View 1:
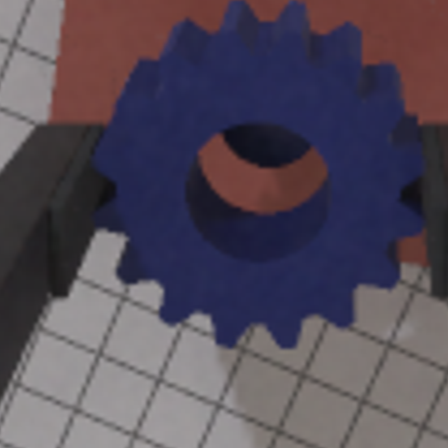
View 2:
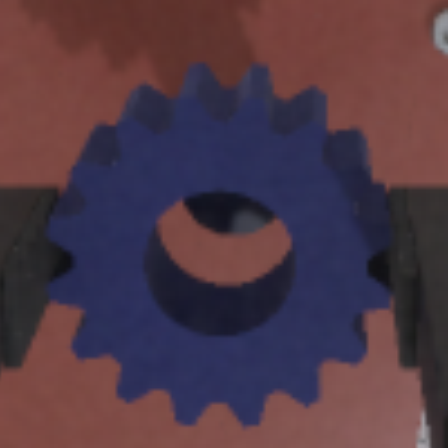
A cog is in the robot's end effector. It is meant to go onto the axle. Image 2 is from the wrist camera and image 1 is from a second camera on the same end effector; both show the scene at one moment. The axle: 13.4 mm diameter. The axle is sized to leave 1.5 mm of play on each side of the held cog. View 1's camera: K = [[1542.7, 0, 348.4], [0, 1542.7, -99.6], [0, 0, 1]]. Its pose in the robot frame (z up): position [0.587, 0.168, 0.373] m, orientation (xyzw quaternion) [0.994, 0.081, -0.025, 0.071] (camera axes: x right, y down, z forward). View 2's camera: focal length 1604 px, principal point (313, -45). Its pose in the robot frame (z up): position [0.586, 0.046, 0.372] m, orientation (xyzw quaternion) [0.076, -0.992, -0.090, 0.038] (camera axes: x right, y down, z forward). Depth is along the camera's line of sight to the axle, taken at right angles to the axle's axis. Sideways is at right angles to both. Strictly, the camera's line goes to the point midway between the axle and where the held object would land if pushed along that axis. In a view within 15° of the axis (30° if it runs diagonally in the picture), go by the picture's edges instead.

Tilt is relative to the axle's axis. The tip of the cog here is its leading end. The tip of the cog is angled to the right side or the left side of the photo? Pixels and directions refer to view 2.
It is angled to the right side.
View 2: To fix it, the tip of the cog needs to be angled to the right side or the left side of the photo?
It needs to be angled to the left side.
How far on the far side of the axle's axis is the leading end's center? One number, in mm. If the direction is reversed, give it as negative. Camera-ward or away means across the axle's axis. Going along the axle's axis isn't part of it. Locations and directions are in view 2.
-0.3
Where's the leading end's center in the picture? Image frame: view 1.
(265, 148)
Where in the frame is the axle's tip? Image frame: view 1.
(269, 118)
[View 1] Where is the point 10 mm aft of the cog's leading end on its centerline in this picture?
(261, 176)
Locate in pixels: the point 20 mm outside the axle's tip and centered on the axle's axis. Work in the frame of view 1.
(249, 165)
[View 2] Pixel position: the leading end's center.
(227, 217)
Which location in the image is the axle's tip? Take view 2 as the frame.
(234, 185)
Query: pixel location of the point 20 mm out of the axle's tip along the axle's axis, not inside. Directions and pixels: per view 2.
(236, 243)
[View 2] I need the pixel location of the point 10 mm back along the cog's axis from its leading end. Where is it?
(222, 247)
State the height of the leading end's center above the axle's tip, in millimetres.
12.4
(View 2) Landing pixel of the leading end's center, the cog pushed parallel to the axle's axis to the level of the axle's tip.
(226, 183)
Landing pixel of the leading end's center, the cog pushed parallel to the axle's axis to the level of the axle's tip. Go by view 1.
(276, 120)
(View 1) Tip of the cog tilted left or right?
Left
